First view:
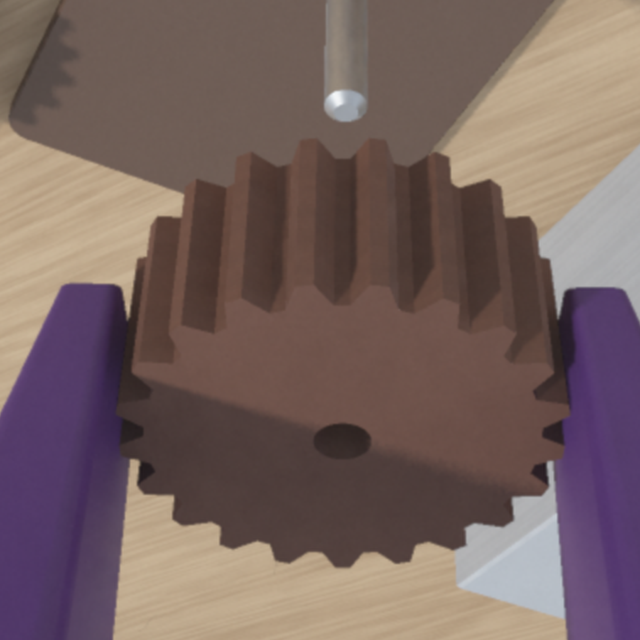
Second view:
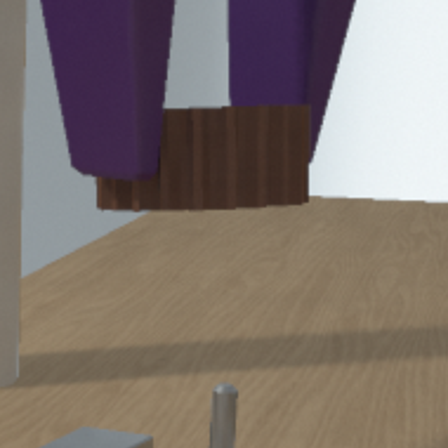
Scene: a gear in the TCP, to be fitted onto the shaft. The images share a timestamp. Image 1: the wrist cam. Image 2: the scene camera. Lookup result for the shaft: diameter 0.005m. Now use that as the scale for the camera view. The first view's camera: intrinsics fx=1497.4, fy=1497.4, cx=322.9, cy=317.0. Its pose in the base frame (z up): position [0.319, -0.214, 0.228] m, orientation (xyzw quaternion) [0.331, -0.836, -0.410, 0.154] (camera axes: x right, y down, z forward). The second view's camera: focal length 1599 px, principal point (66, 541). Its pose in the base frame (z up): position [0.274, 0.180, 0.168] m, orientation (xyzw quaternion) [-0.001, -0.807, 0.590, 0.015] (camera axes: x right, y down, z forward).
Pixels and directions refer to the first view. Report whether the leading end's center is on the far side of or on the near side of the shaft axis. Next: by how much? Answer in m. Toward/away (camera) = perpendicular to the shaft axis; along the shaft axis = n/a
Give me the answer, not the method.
Near side, 0.008 m
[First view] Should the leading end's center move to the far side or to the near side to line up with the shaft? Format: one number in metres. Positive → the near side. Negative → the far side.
-0.008
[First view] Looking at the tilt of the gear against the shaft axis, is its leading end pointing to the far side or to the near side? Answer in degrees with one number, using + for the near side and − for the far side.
-4.7
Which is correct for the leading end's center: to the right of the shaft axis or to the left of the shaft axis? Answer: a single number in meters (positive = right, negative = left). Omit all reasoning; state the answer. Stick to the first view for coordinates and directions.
0.000
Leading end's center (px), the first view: (343, 296)
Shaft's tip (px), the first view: (345, 112)
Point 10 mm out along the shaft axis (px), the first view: (345, 175)
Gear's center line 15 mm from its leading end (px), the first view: (342, 416)
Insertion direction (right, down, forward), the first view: [0.01, -0.79, 0.62]
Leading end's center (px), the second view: (202, 205)
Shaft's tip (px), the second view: (225, 384)
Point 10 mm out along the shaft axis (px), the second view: (228, 333)
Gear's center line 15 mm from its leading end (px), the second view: (201, 124)
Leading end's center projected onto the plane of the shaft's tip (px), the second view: (194, 378)
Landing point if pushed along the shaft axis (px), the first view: (345, 61)
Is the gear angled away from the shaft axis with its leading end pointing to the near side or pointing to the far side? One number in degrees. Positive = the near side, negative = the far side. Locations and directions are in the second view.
3.2
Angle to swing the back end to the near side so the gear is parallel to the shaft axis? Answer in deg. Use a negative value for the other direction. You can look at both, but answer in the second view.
3.2
